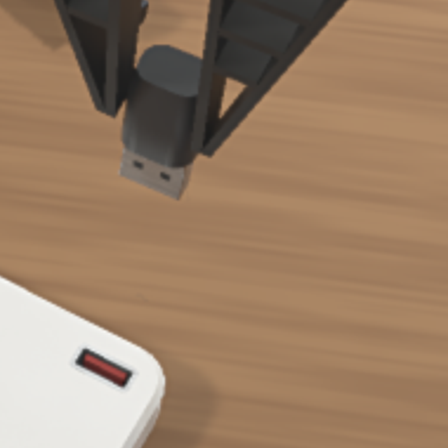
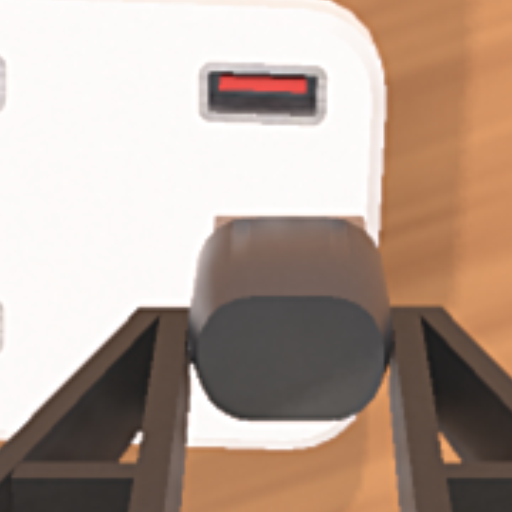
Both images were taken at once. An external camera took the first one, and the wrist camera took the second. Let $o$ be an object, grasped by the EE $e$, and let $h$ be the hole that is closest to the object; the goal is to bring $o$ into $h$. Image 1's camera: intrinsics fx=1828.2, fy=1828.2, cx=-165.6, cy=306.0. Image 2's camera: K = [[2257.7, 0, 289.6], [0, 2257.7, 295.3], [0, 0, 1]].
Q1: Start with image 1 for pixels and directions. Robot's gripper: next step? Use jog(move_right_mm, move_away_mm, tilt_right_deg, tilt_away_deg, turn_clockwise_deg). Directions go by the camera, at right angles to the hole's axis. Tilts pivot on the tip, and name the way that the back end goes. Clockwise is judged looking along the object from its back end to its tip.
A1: jog(-2.9, -0.4, 0, 0, 2)
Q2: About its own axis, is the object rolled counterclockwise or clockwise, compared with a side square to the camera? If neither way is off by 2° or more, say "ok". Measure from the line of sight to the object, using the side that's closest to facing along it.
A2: clockwise
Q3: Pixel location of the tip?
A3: (153, 179)
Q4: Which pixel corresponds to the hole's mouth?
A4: (103, 367)
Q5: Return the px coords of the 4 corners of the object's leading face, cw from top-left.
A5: (128, 157), (189, 183), (178, 201), (118, 175)
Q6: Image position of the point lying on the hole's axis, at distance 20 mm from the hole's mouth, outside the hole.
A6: (111, 322)
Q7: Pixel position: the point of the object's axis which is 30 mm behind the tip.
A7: (172, 79)
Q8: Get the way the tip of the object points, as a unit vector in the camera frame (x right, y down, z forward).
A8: [0.04, 0.50, 0.86]
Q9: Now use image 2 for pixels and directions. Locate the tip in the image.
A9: (288, 241)
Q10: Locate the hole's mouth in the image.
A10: (262, 93)
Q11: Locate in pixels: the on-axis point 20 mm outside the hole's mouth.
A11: (261, 128)
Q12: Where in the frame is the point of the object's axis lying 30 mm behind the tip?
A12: (290, 348)
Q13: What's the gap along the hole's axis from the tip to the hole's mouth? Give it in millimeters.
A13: 73 mm
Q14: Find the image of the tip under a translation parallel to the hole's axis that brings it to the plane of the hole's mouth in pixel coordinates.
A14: (286, 83)
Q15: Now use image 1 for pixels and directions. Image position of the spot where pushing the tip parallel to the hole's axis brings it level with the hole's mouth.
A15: (117, 368)
